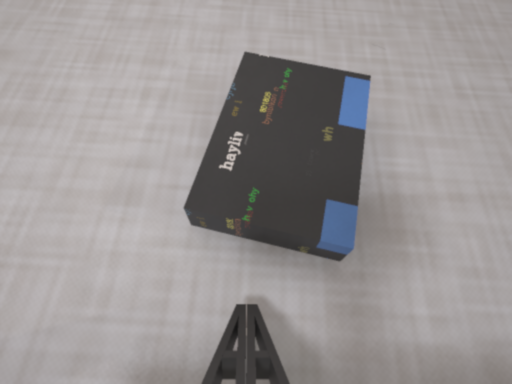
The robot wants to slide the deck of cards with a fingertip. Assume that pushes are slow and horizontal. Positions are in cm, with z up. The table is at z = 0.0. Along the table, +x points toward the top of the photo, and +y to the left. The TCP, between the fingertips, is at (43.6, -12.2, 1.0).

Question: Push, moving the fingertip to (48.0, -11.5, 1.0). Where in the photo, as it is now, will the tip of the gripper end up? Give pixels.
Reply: (230, 196)

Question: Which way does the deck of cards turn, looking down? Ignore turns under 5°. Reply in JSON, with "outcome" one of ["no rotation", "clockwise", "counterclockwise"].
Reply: {"outcome": "clockwise"}
